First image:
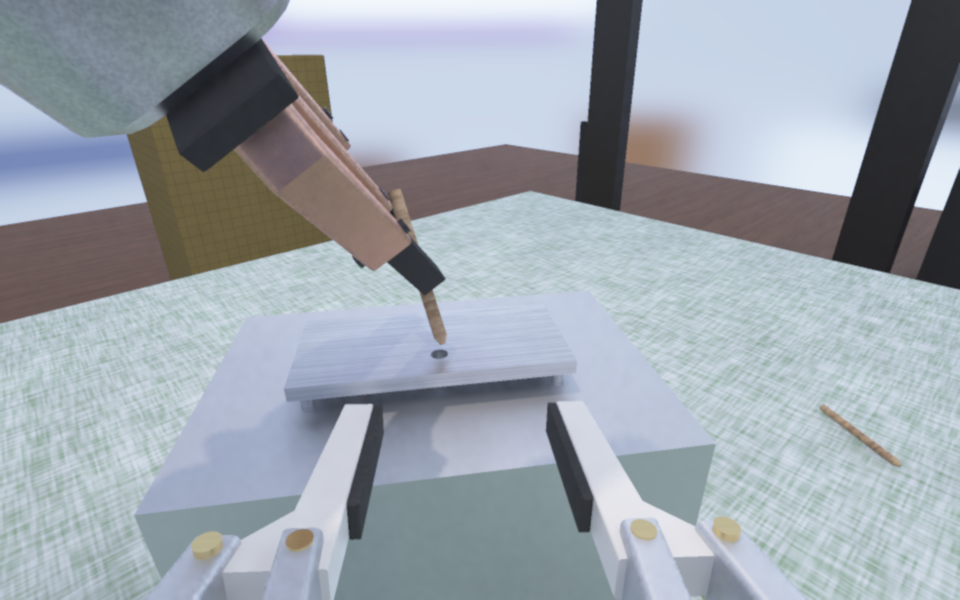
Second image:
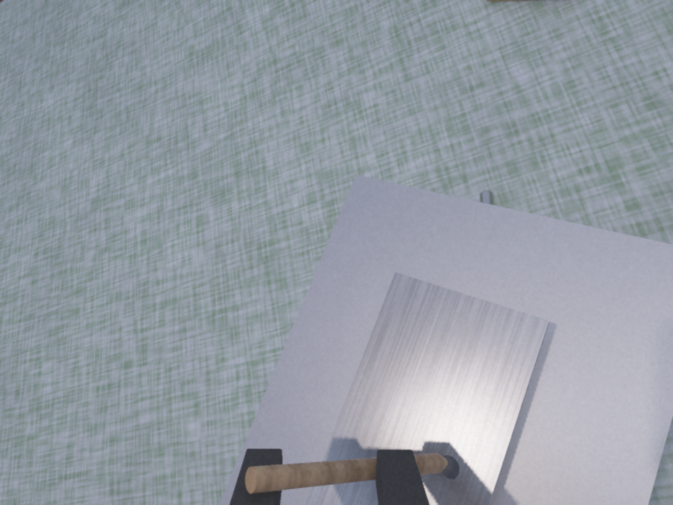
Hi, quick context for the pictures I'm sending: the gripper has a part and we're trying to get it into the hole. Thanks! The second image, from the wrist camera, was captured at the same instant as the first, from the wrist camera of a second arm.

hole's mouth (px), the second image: (447, 467)

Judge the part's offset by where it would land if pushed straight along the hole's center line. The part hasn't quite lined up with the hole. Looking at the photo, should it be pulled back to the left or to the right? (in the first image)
It should be pulled back to the left.

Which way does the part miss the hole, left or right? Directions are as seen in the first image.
right
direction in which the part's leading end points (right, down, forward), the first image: [0.30, 0.95, -0.01]
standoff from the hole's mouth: 4 mm
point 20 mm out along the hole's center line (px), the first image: (436, 307)
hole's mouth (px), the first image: (439, 354)

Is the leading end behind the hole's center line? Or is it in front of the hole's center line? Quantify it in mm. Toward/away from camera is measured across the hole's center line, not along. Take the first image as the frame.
behind, 1 mm

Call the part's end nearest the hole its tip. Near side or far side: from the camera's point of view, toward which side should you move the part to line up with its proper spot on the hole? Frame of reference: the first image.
Near side
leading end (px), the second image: (444, 462)
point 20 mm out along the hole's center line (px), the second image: (433, 473)
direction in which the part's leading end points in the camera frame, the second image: [0.81, 0.18, 0.56]
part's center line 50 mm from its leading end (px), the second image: (296, 475)
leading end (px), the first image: (442, 344)
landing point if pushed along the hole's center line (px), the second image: (447, 461)

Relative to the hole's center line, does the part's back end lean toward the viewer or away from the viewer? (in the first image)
away
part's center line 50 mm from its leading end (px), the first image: (403, 220)

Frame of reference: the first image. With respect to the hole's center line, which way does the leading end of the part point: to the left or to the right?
right
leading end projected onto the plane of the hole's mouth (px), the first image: (443, 352)
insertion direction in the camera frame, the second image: [0.39, 0.31, 0.87]

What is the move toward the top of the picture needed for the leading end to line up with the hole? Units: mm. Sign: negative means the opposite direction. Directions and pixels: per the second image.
-2
